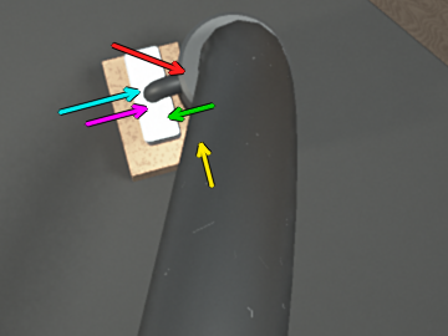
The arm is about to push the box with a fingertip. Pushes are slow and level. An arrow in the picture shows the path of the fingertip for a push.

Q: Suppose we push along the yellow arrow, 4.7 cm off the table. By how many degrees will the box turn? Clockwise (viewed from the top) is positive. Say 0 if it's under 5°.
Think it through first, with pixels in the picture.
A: The push goes from (211, 185) to (201, 144).
In the picture, it goes mostly up.
The center of mass is at (154, 115).
The push's line passes right of the center of mass.
Pushing up, right of the center of mass, turns it counterclockwise.
Answer: -15
